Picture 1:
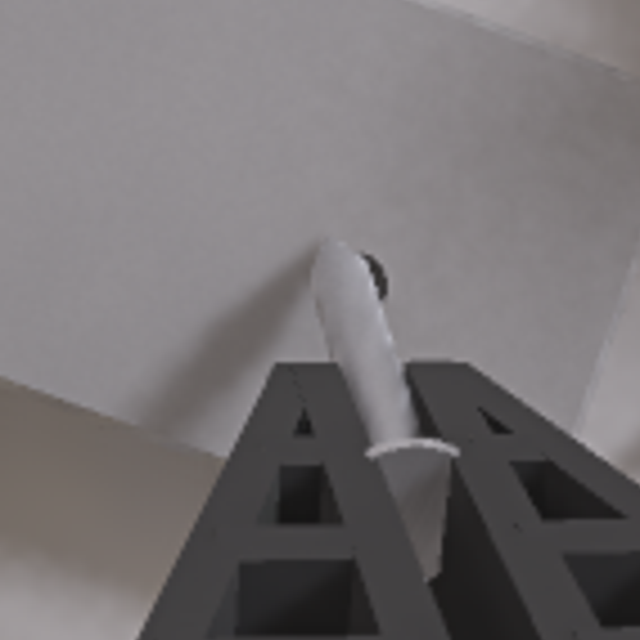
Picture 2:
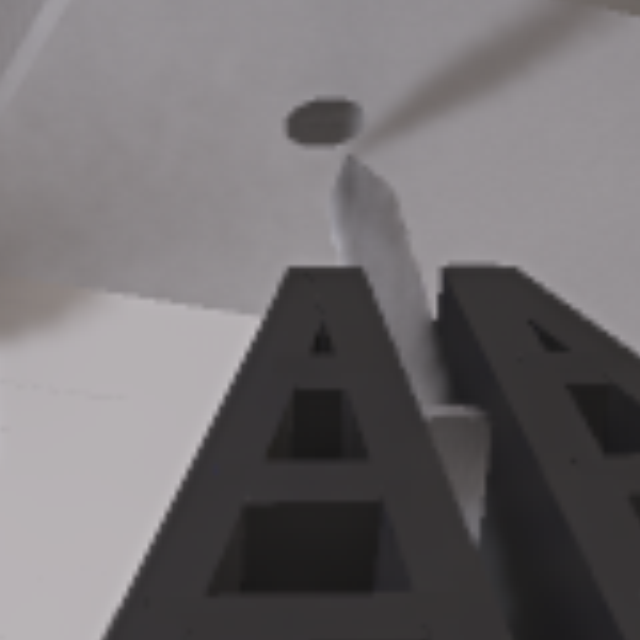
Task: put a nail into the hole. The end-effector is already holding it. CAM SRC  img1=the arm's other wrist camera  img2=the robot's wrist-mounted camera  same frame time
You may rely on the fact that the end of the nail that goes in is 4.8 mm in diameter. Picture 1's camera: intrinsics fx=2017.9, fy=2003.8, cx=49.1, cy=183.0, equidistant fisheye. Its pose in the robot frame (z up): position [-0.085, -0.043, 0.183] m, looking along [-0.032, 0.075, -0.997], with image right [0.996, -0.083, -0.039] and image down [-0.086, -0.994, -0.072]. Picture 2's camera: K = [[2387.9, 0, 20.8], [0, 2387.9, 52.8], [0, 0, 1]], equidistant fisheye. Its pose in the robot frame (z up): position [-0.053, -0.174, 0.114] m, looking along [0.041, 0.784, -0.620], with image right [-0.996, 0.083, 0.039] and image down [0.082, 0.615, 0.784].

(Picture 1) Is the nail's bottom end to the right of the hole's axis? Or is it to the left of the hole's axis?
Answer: Left
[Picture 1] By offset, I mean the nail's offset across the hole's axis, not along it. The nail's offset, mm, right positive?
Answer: -2 mm
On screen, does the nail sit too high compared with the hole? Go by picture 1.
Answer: Yes
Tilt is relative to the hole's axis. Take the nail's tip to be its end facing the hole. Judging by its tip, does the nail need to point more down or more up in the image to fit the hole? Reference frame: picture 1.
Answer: down
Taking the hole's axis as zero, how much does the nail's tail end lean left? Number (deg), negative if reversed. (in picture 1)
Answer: -2
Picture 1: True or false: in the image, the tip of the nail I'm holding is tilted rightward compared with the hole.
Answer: False
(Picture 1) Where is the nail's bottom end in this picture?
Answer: (328,238)
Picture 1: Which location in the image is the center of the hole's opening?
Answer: (353,285)
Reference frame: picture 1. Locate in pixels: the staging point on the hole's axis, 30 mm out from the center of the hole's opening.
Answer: (402,276)
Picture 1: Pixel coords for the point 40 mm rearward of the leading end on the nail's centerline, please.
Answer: (403,500)
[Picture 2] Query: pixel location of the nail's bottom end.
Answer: (349,159)
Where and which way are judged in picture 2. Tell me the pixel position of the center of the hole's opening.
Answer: (325,123)
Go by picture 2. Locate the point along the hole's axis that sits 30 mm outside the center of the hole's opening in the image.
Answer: (378,510)
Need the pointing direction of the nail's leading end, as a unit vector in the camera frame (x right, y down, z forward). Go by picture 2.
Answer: [0.00, -0.40, 0.92]
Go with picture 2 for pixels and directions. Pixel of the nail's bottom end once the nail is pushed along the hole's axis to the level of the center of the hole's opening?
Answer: (348,155)
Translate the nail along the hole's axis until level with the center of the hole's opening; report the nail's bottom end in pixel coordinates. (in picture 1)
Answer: (328,238)
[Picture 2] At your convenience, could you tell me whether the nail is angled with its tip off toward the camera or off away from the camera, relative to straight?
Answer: Away
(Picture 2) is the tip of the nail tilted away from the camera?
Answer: yes
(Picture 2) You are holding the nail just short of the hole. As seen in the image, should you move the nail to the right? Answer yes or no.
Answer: No
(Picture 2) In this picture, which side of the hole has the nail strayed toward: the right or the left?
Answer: It has strayed toward the right.
